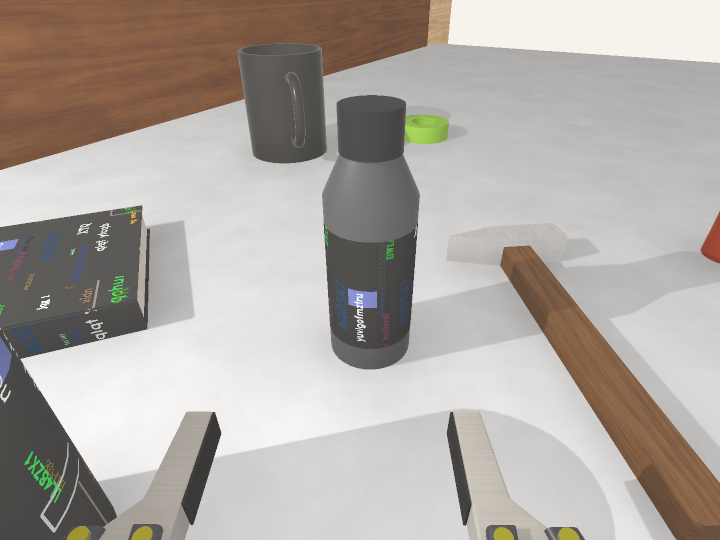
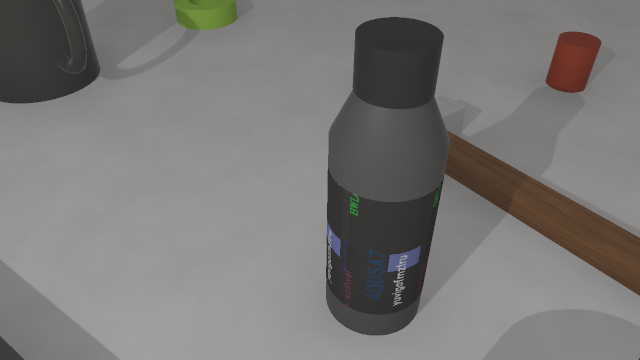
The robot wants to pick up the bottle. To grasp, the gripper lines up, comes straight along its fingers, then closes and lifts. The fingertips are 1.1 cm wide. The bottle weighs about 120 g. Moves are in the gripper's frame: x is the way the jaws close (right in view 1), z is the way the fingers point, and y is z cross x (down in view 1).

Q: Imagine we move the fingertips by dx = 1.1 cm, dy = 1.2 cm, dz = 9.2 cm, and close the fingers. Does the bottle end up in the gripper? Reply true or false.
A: true

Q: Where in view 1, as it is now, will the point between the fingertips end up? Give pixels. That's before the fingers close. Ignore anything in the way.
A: (366, 280)

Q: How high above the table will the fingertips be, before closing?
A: 4.5 cm

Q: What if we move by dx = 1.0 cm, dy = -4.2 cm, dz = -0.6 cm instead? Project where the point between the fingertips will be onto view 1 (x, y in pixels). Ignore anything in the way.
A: (364, 334)

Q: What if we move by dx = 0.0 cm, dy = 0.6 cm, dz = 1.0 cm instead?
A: (335, 409)
